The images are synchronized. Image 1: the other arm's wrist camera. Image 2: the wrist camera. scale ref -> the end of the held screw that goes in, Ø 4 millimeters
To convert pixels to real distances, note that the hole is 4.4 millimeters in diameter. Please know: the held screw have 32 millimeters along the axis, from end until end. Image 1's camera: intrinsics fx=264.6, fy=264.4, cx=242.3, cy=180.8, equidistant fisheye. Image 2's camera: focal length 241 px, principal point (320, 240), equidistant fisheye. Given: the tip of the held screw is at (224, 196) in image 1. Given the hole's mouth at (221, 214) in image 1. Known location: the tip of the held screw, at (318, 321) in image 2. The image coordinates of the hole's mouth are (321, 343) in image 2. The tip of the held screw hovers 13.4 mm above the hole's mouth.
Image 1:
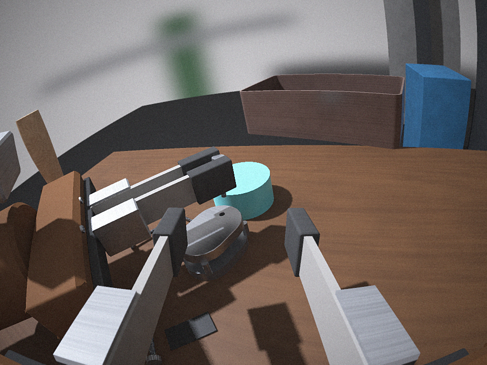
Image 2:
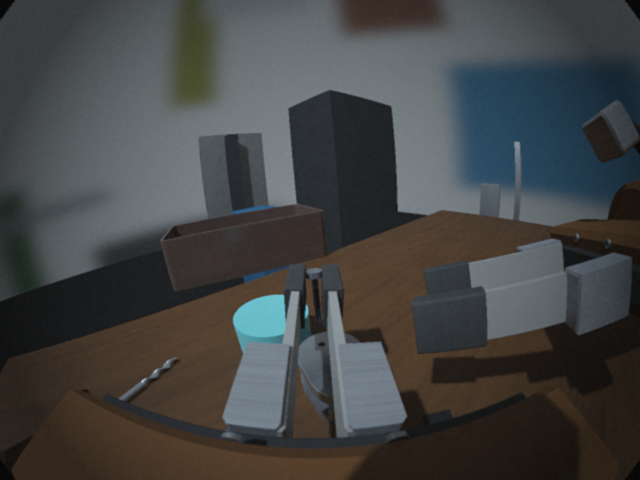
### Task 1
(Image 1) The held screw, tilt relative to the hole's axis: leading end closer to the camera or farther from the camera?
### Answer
Closer
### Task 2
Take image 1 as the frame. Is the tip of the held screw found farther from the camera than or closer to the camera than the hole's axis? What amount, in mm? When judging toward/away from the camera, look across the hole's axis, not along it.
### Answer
Farther, 2.3 mm
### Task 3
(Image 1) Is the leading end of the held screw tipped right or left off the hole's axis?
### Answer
Left
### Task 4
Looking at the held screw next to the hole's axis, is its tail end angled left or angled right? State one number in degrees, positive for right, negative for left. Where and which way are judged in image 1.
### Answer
6
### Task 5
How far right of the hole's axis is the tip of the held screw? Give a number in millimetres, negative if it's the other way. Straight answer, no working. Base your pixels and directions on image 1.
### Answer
5.2
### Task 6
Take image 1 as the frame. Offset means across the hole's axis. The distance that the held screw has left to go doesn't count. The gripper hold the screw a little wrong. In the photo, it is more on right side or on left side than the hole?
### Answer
Right side
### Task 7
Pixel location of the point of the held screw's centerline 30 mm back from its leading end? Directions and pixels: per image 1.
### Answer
(218, 159)
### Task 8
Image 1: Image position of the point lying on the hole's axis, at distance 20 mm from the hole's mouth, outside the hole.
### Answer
(215, 192)
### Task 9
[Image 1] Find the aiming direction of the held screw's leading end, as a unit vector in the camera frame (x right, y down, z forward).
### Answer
[0.09, 0.88, 0.46]
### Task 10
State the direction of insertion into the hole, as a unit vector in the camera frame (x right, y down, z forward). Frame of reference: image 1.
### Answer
[0.19, 0.84, 0.51]
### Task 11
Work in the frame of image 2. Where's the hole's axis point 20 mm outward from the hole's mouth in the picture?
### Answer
(319, 317)
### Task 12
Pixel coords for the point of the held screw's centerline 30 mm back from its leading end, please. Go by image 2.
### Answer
(314, 273)
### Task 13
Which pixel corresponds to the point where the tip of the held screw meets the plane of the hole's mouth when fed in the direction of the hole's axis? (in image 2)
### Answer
(320, 338)
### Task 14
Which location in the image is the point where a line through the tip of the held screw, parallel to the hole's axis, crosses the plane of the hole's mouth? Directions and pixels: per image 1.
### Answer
(227, 210)
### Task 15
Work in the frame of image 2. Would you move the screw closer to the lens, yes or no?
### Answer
Yes
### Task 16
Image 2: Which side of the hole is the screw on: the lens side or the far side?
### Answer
the far side
